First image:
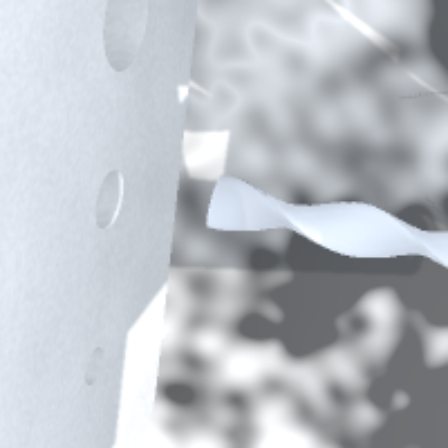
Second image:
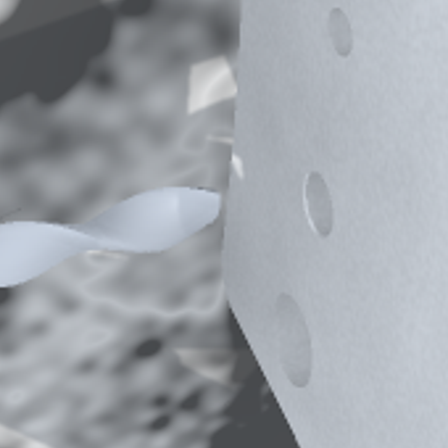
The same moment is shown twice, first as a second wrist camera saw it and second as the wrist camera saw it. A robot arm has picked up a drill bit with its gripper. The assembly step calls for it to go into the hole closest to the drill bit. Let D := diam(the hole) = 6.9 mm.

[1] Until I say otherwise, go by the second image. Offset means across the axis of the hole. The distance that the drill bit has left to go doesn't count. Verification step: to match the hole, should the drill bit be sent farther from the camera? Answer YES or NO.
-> NO

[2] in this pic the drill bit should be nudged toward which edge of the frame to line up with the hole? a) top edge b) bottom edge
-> b

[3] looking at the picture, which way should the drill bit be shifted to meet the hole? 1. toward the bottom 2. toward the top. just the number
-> 1
